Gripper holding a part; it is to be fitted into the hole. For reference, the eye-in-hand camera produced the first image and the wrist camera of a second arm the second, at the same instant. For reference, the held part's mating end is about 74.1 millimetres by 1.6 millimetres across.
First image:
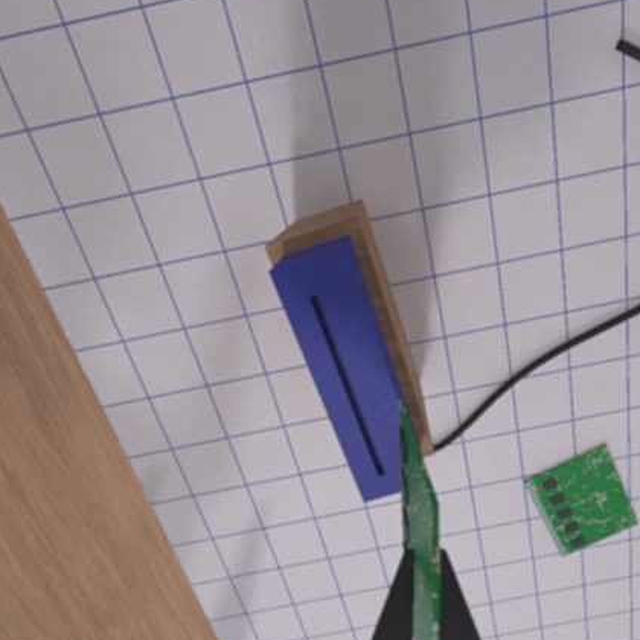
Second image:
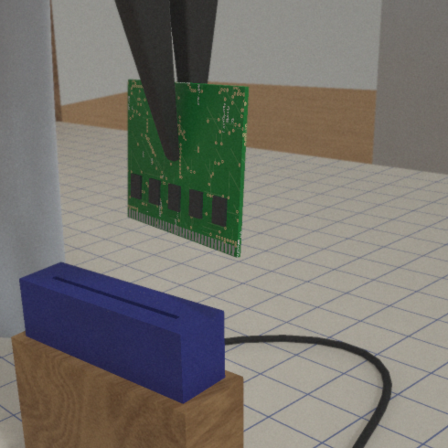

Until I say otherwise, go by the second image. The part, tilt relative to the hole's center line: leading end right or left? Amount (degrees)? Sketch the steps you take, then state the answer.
Leading end at [177, 235]
50 mm back along its center line: [180, 105]
If it were straight, that would be at [173, 107]
The difference has a component of 8.4 px right
At about 2.73 px/mm, that's 8.4 / 2.73 = 3.1 mm
Its tail end leans asin(3.1 / 50) = 4° that way, so its leading end points left
Answer: 4° left
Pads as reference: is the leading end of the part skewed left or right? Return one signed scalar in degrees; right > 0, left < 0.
-10
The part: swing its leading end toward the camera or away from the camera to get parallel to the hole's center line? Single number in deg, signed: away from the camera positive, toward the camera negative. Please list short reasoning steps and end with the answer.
Leading end at [177, 235]
50 mm back along its center line: [180, 105]
If it were straight, that would be at [173, 107]
The difference has a component of 1.6 px away from the camera
At about 0.46 px/mm, that's 1.6 / 0.46 = 3.5 mm
Its tail end leans asin(3.5 / 50) = 4° that way, so its leading end points toward the camera
Answer: 4
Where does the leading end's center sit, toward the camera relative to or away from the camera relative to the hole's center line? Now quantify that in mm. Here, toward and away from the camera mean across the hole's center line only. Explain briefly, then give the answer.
The second image: leading end at [177, 235], hole at [110, 295]
The first image: leading end at [403, 500], hole at [350, 392]
Let g be the gap along the axis, d the offset away from the second image's camera, and s the offset to the right in the second image
s ≈ 29.0 mm
In the second image it looks 21.8 mm out along the axis: 0.92 g + 0.39 d - 0.02 s = 21.8
In the first image it looks 34.5 mm out along the axis: 0.4 g - 0.85 d + 0.34 s = 34.5
Solving: g = 30.5 mm, d = -14.6 mm
Answer: 14.6 mm toward
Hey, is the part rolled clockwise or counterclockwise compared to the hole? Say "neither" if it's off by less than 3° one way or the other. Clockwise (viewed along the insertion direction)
Clockwise
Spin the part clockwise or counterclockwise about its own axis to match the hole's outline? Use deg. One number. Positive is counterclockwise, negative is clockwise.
16
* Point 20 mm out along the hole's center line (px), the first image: [347, 416]
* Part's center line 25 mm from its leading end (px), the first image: [414, 546]
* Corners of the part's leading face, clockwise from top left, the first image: [397, 404], [402, 404], [408, 581], [403, 582]
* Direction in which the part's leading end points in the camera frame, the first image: [-0.15, -0.40, 0.90]
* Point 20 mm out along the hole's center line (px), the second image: [107, 251]
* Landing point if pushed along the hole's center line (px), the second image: [180, 305]
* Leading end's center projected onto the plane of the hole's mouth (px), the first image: [399, 455]
